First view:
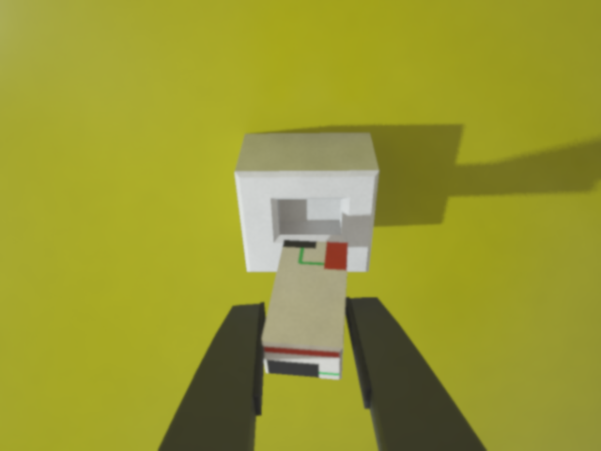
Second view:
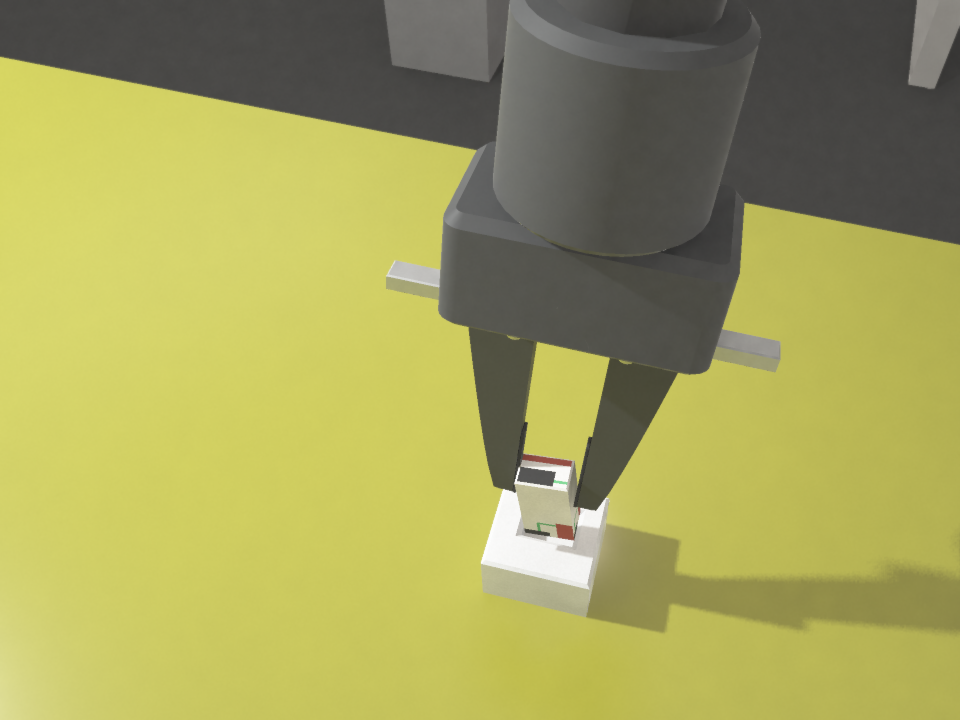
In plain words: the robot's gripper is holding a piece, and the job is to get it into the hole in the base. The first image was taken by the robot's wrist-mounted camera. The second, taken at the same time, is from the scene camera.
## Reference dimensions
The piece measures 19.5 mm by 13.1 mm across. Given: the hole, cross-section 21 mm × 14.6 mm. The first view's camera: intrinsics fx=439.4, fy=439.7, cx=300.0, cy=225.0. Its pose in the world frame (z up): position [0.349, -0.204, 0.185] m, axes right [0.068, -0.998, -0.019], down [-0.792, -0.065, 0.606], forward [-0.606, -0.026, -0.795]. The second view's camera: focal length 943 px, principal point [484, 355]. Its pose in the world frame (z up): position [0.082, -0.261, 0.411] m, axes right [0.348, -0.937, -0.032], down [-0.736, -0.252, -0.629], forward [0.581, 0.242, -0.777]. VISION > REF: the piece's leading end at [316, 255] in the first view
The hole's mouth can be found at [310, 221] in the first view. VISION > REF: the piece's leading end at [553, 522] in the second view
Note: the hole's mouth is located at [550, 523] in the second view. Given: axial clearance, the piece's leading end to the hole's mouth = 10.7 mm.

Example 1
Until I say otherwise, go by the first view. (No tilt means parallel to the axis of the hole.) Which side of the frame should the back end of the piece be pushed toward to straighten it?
Right
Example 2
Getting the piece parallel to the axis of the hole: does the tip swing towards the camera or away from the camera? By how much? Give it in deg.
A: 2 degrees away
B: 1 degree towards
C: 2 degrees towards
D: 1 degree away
A
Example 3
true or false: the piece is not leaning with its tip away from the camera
true
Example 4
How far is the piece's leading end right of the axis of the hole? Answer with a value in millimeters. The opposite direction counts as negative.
+2
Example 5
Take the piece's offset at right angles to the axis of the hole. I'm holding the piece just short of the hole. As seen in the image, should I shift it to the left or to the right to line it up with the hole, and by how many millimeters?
To the left, 2 mm
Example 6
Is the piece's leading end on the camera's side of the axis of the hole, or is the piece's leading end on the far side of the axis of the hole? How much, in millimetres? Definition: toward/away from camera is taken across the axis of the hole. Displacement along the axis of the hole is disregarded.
5 mm to the far side
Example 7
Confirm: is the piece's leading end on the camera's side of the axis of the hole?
No
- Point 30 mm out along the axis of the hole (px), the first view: [309, 287]
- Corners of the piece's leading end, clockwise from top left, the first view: [286, 239], [345, 242], [344, 270], [288, 267]
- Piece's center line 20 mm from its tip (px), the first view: [309, 304]
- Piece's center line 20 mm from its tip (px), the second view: [548, 497]
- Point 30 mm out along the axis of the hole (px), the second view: [552, 484]
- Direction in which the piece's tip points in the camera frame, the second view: [0.14, 0.62, 0.77]
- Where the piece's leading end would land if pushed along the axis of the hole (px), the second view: [552, 535]
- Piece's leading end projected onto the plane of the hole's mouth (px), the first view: [316, 234]
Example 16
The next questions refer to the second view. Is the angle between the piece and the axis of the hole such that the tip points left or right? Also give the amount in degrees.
6 degrees right
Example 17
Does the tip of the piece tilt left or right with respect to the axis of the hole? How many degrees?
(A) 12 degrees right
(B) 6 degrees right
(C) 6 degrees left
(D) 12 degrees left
B
